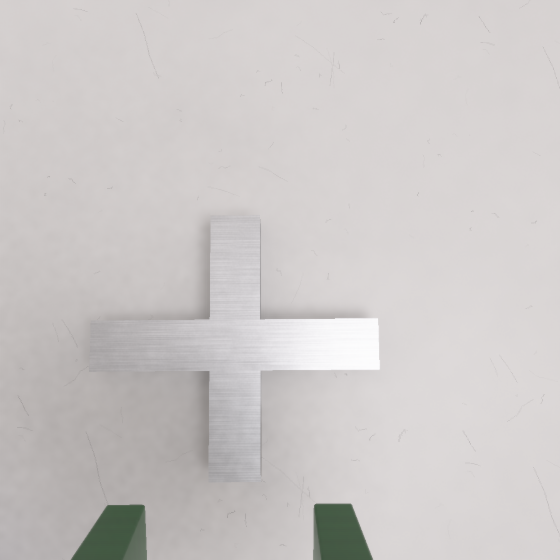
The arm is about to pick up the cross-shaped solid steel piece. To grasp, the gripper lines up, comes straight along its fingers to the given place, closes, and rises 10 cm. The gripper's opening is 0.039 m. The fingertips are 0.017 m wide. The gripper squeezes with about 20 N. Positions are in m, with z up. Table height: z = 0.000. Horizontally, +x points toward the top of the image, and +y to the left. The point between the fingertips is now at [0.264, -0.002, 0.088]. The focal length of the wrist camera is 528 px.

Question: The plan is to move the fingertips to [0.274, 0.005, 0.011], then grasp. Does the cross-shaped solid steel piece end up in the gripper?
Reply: Yes

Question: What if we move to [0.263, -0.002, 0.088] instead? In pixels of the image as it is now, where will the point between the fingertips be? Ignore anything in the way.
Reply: [230, 541]

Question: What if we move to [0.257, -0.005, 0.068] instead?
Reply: [247, 535]
